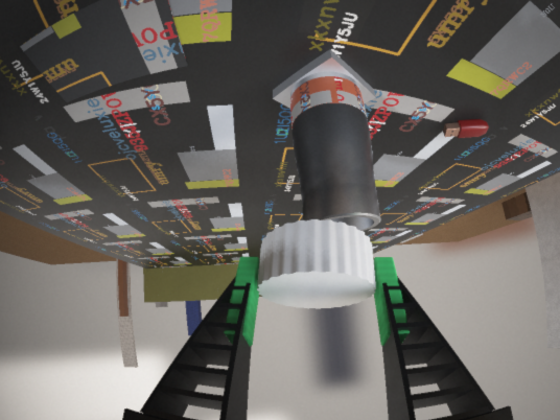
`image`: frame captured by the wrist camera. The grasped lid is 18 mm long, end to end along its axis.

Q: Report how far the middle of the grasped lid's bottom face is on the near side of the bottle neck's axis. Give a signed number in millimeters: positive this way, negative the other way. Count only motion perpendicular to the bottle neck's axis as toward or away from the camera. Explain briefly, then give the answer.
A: Leading end at [316, 249], bottle neck at [342, 226]
Gap along the axis ≈ 13.1 mm
Pushed straight on, it lands at [313, 217]
Its miss has a component of 11.7 px to the near side
Scale that way ≈ 0.6 px/mm
Offset = 11.7 / 0.6 = 19.5 mm
Answer: 19.5
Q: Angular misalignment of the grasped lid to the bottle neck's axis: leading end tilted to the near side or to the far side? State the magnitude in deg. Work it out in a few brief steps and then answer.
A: If it were straight, the grasped lid would be seen about 80° from end-on
It's seen about 63° from end-on
Its back end leans 80 - 63 = 17° to the near side, so its leading end points to the far side
Answer: 17° to the far side
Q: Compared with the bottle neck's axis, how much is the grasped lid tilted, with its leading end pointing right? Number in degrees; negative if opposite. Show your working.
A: Leading end at [316, 249]
10 mm back along its center line: [316, 273]
If it were straight, that would be at [319, 275]
The difference has a component of 1.8 px left
At about 2.63 px/mm, that's 1.8 / 2.63 = 0.7 mm
Its back end leans asin(0.7 / 10) = 4° that way, so its leading end points right
Answer: 4
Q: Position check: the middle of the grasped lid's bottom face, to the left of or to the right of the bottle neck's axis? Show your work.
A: Leading end at [316, 249], bottle neck at [342, 226]
Gap along the axis ≈ 13.1 mm
Pushed straight on, it lands at [313, 217]
Its miss has a component of 28.1 px left
Scale that way ≈ 2.3 px/mm
Offset = 28.1 / 2.3 = 12.2 mm
Answer: left
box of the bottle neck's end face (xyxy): [305, 215, 379, 235]
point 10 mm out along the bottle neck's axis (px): [345, 247]
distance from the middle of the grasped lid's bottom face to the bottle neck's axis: 22.9 mm
